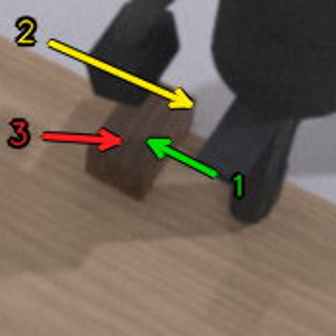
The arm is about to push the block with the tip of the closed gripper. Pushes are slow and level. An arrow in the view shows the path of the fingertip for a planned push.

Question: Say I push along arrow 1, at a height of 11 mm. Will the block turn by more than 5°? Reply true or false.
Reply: false
